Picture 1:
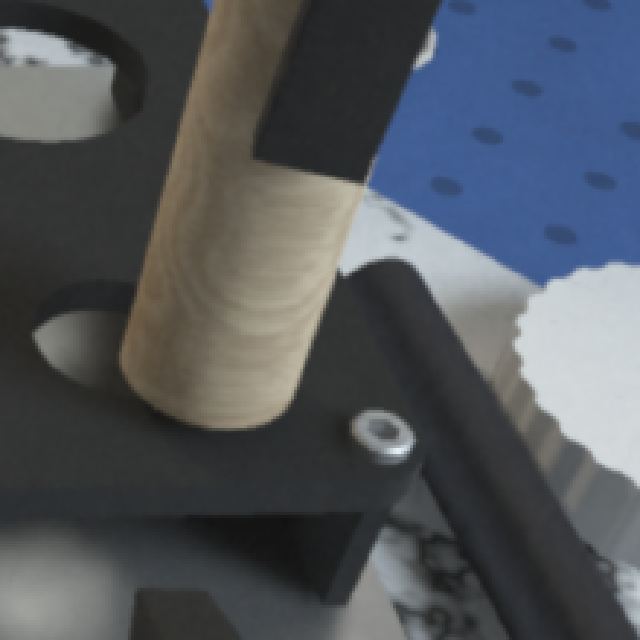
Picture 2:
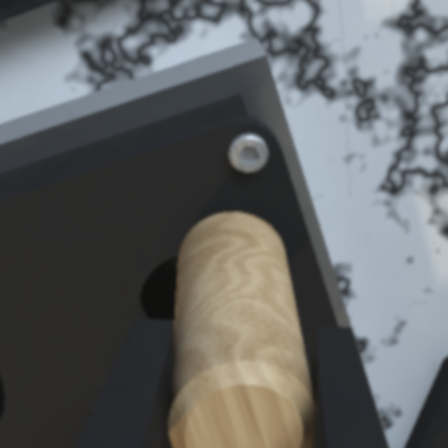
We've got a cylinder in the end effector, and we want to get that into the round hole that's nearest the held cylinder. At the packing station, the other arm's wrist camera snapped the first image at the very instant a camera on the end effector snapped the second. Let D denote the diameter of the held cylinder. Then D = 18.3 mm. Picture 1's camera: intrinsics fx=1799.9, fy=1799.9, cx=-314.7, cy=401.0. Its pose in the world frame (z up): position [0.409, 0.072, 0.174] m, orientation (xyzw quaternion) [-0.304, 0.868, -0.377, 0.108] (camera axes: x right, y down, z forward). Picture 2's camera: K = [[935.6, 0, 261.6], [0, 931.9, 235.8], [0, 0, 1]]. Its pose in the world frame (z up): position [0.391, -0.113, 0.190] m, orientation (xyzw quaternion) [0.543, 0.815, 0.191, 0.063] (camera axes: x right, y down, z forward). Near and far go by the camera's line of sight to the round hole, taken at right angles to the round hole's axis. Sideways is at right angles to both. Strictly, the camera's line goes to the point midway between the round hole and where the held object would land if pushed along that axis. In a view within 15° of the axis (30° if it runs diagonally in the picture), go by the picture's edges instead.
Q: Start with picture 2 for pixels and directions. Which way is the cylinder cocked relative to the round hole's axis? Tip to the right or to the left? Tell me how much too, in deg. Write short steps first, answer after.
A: Tip at (232, 257)
50 mm back along its center line: (243, 422)
If it were straight, that would be at (262, 418)
The difference has a component of 19.8 px to the left
At about 8.12 px/mm, that's 19.8 / 8.12 = 2.4 mm
Its back end leans asin(2.4 / 50) = 3° that way, so its tip points to the right
So: Right, 3 deg

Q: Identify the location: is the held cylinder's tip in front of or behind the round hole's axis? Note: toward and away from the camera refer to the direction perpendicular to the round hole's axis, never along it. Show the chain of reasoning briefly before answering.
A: Picture 2: tip at (232, 257), round hole at (195, 303)
Picture 1: tip at (202, 385), round hole at (121, 336)
Let g be the gap along the axis, d the offset away from picture 2's camera, and s the offset to the right in picture 2
s ≈ 7.4 mm
In picture 2 it looks -7.4 mm out along the axis: 0.45 g + 0.89 d - 0.04 s = -7.4
In picture 1 it looks -2.9 mm out along the axis: 0.77 g - 0.13 d - 0.62 s = -2.9
Solving: g = 0.8 mm, d = -8.4 mm
So: In front

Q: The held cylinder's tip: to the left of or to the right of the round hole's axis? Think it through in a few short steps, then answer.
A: Tip at (232, 257), round hole at (195, 303)
Gap along the axis ≈ 0.8 mm
Pushed straight in, it lands at (231, 255)
Its miss has a component of 42.4 px to the right
Scale that way ≈ 5.74 px/mm
Offset = 42.4 / 5.74 = 7.4 mm
So: Right
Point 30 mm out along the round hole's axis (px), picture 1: (183, 113)
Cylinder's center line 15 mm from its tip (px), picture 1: (236, 274)
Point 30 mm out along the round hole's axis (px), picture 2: (203, 394)
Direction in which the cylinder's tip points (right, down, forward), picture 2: [-0.06, -0.39, 0.92]
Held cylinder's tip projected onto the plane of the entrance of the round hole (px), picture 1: (200, 390)
